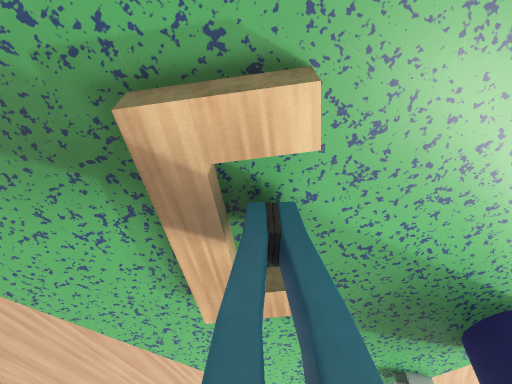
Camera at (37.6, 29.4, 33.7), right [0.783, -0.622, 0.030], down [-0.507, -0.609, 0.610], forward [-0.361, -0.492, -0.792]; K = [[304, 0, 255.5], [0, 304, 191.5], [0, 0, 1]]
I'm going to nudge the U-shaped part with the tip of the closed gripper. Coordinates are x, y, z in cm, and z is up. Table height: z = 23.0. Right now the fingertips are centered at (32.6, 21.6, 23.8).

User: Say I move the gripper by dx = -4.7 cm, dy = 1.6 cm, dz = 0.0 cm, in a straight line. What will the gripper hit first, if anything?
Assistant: The U-shaped part
